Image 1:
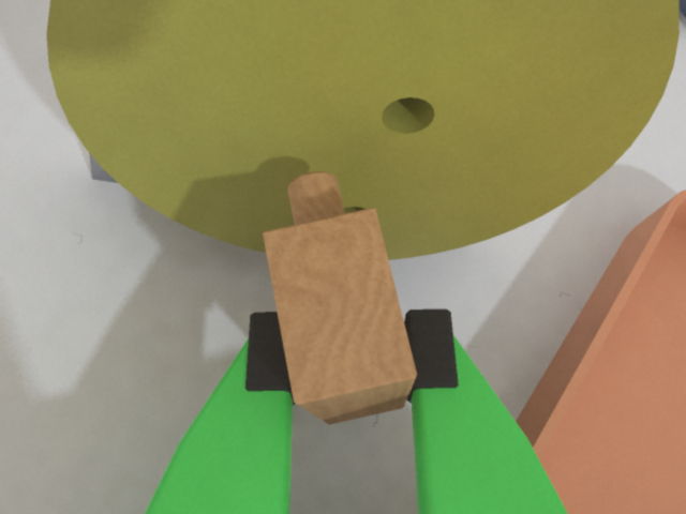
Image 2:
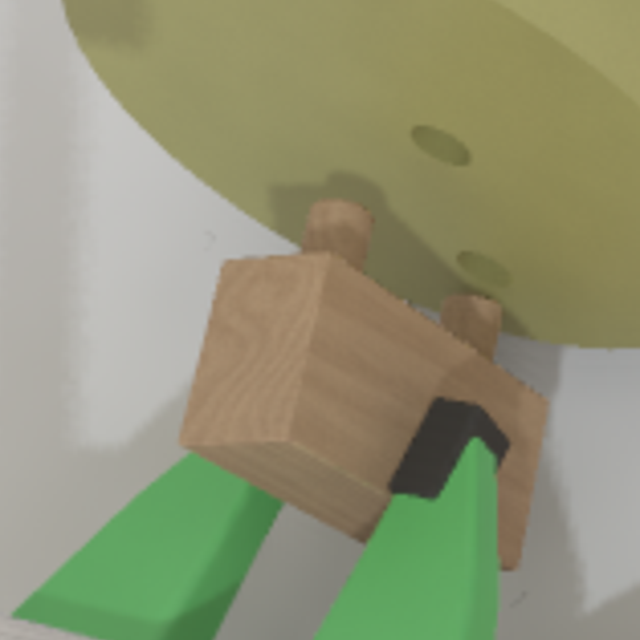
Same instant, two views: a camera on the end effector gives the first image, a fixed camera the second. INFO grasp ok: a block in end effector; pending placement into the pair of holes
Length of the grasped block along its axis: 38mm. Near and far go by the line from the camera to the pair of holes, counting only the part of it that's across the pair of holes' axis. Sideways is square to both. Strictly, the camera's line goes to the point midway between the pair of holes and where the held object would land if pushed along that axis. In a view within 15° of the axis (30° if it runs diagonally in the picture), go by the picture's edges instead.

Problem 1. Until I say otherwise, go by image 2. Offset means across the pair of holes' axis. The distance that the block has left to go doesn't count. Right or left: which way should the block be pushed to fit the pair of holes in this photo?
It should be pushed to the right.
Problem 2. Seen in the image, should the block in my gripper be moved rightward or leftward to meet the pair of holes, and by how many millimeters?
Rightward, 3.2 mm
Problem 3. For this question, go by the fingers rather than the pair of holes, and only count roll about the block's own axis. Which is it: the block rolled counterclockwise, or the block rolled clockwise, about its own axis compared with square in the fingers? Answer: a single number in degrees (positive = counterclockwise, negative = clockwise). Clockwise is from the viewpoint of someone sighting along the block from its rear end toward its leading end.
3
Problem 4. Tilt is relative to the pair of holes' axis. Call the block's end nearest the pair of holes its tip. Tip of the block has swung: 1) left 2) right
1
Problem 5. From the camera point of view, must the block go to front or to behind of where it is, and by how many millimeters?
To front, 13.4 mm
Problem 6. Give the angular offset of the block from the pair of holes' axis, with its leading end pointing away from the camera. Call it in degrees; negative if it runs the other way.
-1
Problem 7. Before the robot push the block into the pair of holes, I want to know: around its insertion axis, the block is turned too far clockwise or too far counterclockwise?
Too far counterclockwise
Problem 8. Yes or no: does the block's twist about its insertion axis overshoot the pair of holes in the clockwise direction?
No
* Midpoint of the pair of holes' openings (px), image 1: (377, 173)
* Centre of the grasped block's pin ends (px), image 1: (320, 216)
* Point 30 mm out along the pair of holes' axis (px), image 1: (384, 318)
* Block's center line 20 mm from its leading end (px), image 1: (341, 312)
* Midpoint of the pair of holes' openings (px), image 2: (463, 210)
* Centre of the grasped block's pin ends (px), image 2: (411, 257)
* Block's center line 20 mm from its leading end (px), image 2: (382, 390)
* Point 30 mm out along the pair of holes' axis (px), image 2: (363, 392)
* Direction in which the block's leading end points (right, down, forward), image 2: [0.11, -0.90, 0.43]
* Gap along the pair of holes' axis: 4.3 mm
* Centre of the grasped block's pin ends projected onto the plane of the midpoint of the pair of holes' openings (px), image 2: (424, 233)
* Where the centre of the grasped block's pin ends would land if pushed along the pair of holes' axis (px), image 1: (320, 198)
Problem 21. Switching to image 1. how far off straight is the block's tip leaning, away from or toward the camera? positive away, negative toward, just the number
-11°
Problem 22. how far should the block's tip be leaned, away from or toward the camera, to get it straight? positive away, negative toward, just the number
+11°
